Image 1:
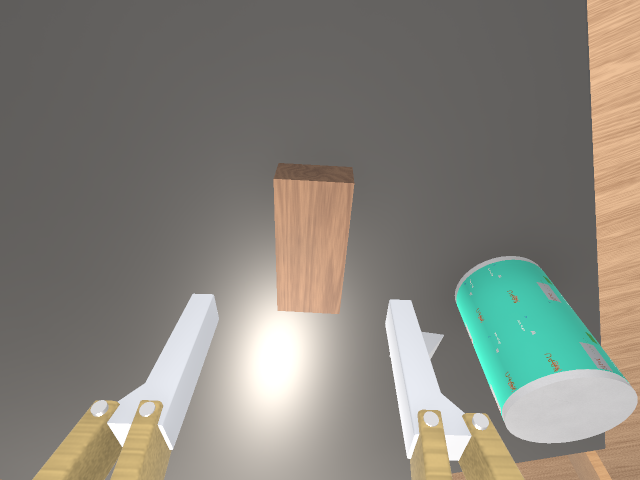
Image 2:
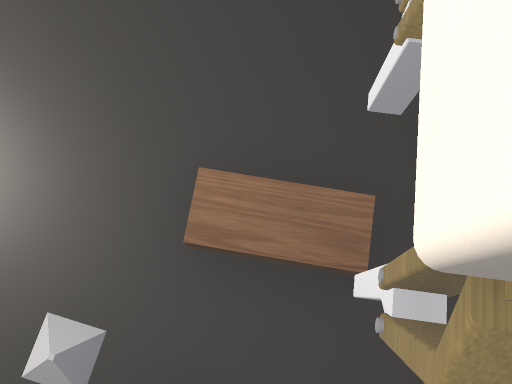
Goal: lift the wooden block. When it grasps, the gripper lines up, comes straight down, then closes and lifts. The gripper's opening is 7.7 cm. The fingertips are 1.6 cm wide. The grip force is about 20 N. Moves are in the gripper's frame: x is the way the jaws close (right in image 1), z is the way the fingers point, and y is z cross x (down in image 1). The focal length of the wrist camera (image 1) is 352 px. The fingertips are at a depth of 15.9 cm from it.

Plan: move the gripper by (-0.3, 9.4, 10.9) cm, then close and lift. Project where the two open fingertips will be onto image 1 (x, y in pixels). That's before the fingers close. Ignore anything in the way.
(264, 293) and (353, 295)

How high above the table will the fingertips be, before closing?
0.9 cm

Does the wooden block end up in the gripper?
Yes.

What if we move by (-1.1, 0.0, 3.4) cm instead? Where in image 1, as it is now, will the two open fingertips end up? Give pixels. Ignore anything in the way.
(212, 260) and (357, 264)

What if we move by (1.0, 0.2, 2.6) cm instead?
(249, 274) and (399, 279)
